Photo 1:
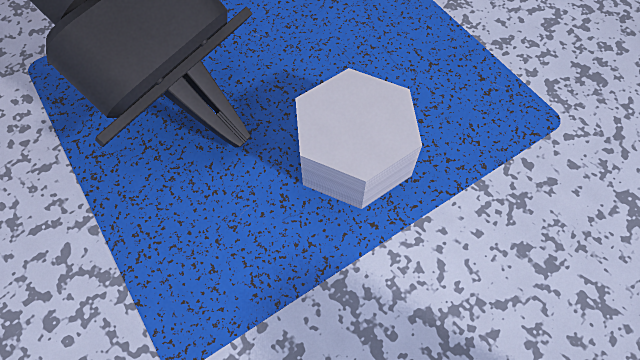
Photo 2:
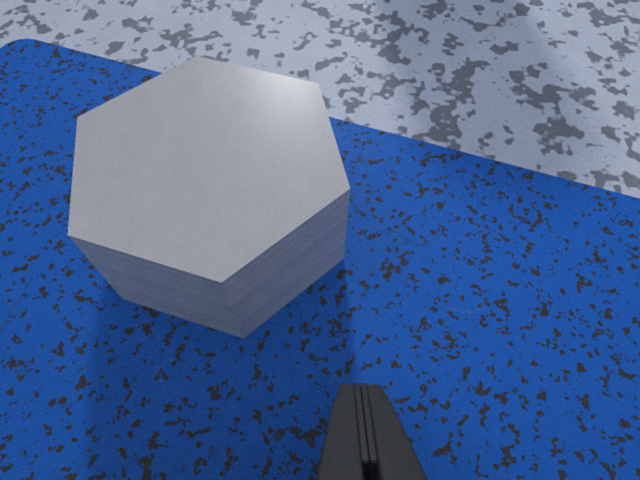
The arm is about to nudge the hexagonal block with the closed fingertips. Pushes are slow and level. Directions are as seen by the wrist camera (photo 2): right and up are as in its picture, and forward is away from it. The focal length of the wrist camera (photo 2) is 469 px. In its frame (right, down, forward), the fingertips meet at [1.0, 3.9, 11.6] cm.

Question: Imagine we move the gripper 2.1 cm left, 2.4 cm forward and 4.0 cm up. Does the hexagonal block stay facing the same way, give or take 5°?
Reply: No

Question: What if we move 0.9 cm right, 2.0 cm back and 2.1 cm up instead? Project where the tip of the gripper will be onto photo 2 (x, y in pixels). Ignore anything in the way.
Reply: [411, 327]
